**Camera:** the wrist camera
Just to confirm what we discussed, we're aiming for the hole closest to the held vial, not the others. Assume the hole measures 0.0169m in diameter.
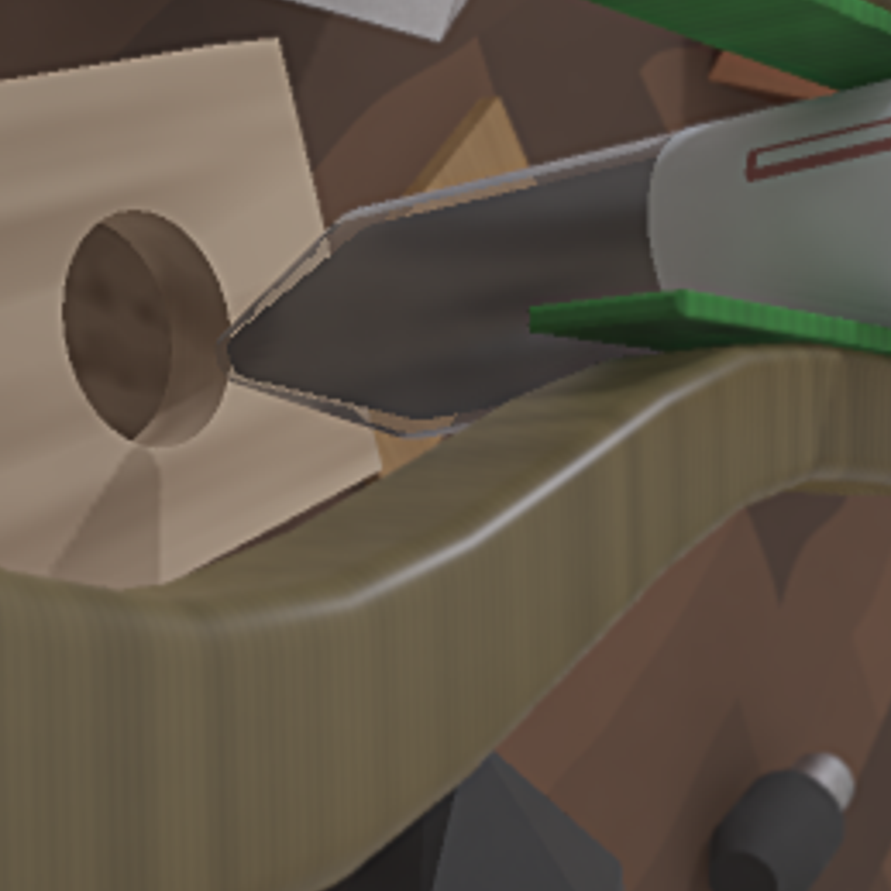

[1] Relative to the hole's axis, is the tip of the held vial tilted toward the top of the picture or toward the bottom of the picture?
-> Down
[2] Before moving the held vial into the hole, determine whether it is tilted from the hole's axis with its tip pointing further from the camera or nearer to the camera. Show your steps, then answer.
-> If it were straight, the held vial would be seen about 52° from end-on
It's seen about 46° from end-on
Its tail end leans 52 - 46 = 6° nearer to the camera, so its tip points further from the camera
Final answer: Further
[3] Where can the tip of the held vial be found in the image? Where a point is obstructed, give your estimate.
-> (237, 357)
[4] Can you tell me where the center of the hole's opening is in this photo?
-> (151, 329)
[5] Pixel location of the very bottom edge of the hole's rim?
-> (167, 447)
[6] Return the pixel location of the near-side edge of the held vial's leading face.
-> (216, 359)
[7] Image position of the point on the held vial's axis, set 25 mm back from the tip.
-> (523, 296)
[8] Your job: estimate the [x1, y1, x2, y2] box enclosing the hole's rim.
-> [62, 210, 231, 447]
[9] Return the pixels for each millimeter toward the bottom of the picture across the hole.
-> 14.2
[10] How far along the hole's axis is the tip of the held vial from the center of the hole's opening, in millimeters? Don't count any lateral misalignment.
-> 6.2 mm
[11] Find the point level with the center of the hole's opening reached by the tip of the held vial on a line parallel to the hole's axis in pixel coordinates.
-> (162, 362)
